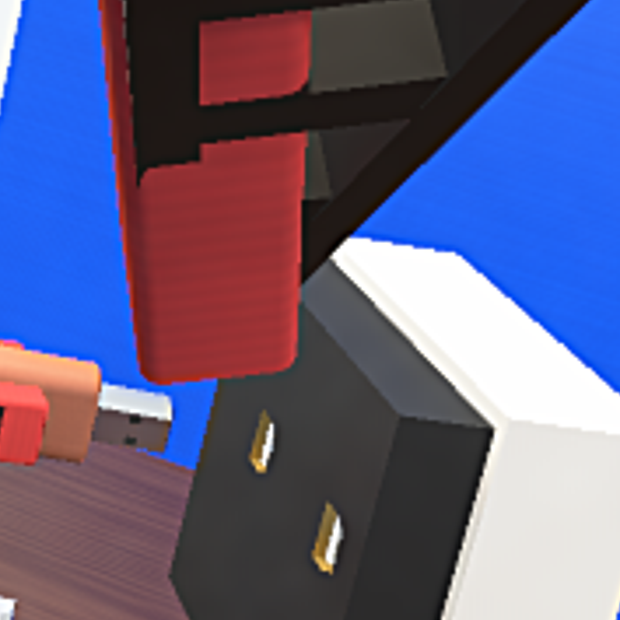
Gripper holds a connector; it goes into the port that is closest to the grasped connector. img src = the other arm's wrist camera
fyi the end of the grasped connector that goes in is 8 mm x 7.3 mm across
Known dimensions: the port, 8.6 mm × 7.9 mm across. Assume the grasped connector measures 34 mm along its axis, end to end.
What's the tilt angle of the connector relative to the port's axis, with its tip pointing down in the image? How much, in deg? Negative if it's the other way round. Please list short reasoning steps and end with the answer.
Tip at (166, 428)
10 mm back along its center line: (103, 416)
If it were straight, that would be at (104, 419)
The difference has a component of 3.0 px up in the image
At about 6.51 px/mm, that's 3.0 / 6.51 = 0.5 mm
Its rear end leans asin(0.5 / 10) = 3° that way, so its tip points down in the image
Answer: 3
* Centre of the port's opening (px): (263, 443)
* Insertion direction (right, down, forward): [0.96, 0.16, 0.22]
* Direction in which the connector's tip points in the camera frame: [0.98, 0.19, 0.09]
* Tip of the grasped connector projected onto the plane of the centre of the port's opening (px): (261, 441)
